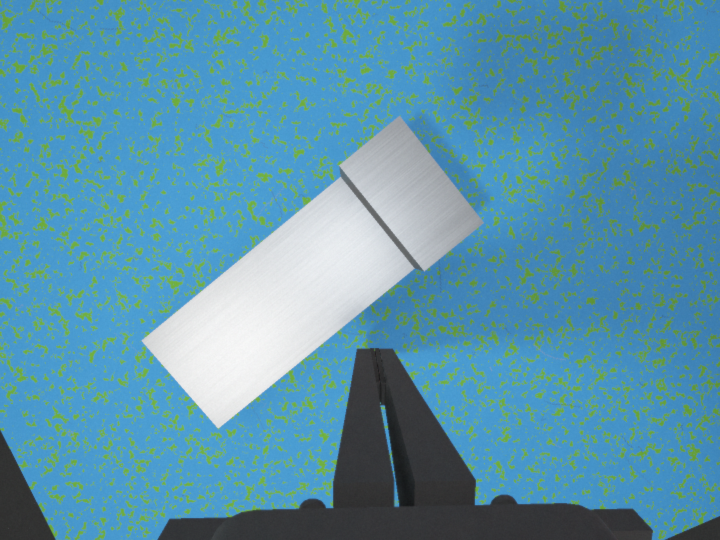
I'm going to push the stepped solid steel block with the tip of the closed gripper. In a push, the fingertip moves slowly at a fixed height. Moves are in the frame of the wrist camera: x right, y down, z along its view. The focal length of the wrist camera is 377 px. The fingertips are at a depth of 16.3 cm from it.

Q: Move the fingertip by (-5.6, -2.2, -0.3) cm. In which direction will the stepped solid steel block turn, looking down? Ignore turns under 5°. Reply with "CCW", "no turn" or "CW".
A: CW
